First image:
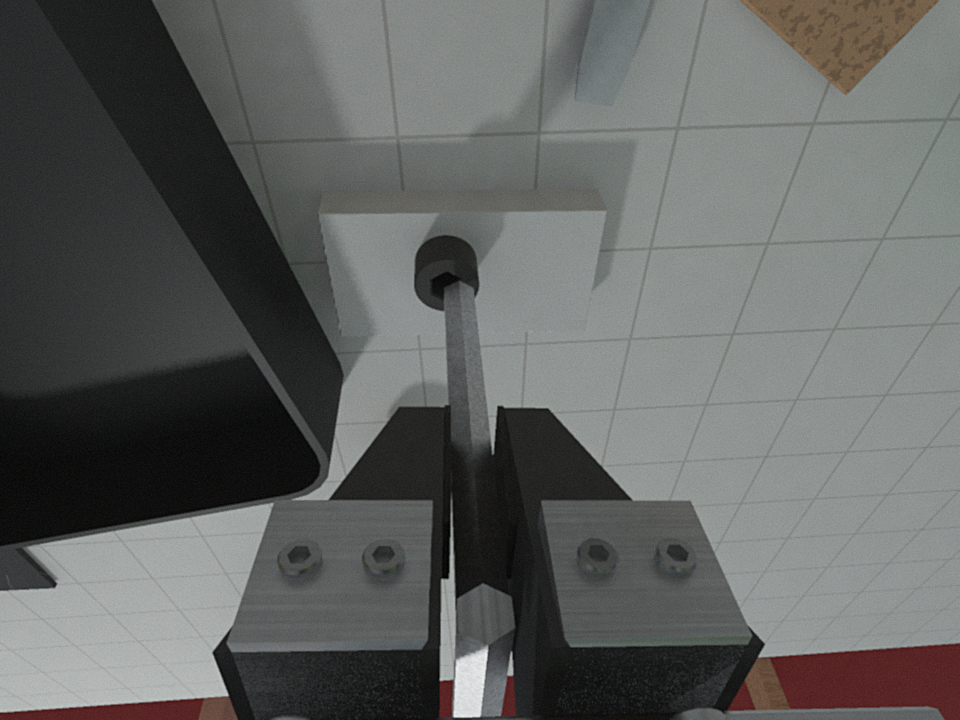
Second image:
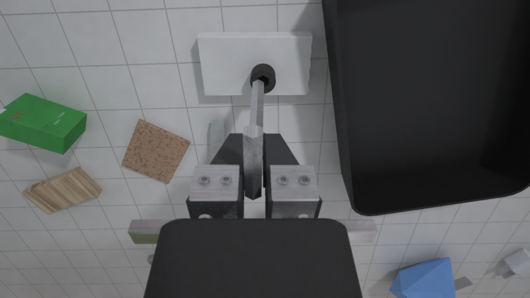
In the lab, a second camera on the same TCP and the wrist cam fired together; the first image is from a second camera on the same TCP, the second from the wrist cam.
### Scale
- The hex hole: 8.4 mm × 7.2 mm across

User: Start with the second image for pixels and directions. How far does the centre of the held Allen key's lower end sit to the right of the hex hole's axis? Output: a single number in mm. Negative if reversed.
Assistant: -2.8

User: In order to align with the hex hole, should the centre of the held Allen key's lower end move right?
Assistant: yes

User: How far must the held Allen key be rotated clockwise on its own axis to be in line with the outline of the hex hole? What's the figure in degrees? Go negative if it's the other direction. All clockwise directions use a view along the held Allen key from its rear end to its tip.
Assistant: -2

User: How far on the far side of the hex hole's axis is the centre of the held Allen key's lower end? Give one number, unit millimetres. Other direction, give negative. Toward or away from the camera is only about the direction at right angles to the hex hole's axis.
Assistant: 0.3

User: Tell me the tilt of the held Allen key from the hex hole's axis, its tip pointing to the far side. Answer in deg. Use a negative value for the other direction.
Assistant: -5

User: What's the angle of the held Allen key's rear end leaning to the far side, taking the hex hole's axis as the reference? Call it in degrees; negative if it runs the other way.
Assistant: 5
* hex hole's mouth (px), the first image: (446, 286)
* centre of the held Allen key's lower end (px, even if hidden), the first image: (458, 294)
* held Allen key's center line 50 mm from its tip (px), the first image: (469, 443)
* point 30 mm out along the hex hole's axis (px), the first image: (450, 371)
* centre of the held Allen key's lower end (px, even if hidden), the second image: (258, 84)
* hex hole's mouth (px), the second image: (262, 82)
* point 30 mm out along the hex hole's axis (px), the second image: (262, 104)
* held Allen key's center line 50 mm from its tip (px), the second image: (255, 135)
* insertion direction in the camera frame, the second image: [0.01, -0.59, 0.81]
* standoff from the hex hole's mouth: 3.5 mm
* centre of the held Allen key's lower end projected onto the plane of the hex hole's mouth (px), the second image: (258, 82)
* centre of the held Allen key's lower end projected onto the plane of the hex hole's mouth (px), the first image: (458, 285)

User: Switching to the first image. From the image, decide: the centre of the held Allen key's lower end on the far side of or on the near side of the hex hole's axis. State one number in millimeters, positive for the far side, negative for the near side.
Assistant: -0.1
